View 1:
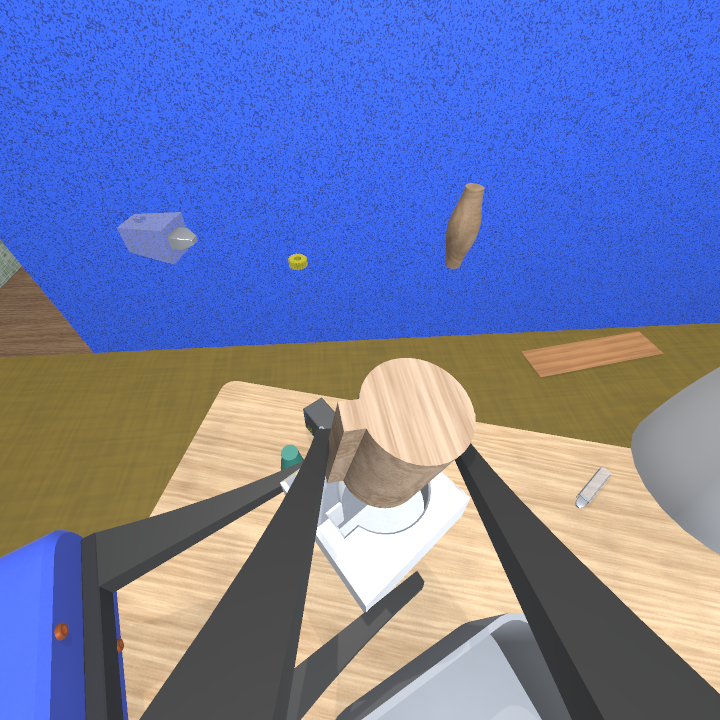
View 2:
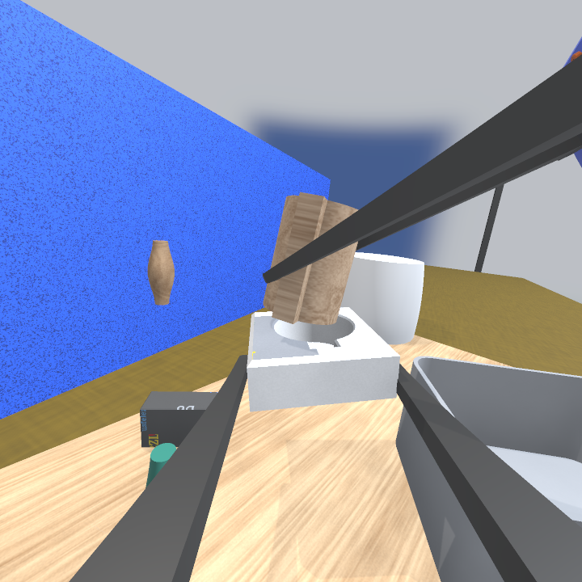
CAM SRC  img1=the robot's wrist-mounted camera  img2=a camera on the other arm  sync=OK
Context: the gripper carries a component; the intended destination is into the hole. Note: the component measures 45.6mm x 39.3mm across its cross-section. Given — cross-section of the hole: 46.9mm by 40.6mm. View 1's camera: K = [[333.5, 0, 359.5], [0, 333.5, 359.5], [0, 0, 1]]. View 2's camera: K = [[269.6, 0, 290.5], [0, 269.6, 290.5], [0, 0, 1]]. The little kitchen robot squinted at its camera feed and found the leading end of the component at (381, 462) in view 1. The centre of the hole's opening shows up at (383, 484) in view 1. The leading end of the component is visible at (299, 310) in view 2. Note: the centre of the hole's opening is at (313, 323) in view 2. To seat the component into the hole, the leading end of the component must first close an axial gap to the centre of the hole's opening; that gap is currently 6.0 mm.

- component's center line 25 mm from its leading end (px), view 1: (395, 440)
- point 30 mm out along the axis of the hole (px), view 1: (385, 448)
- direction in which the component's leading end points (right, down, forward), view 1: [-0.17, 0.58, 0.79]
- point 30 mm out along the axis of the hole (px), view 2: (313, 266)
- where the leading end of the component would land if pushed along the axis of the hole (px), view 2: (299, 321)
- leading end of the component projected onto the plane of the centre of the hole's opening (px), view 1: (381, 468)
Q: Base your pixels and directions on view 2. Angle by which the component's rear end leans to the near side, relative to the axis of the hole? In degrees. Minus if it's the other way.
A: -5
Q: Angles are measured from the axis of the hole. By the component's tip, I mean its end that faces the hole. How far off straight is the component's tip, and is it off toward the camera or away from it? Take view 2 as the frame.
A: 5°, toward the camera
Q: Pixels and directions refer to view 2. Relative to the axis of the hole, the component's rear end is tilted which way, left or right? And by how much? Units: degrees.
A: right, 14°
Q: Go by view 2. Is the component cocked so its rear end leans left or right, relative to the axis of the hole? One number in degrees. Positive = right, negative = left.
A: +14
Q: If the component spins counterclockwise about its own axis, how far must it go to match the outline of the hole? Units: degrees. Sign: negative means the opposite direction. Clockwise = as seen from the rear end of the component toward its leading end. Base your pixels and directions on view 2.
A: +26
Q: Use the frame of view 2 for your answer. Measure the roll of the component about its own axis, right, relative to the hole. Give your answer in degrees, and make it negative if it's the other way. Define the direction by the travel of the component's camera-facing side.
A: -26
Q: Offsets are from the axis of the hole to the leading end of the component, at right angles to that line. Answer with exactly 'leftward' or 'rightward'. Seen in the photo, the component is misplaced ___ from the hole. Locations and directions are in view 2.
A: leftward
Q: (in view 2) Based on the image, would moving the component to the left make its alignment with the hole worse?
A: Yes
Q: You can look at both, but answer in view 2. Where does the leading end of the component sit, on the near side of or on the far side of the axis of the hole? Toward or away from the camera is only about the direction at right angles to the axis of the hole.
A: far side
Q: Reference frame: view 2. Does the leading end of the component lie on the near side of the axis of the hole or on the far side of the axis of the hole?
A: far side
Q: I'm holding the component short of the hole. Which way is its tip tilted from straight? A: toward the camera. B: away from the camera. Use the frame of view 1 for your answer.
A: B
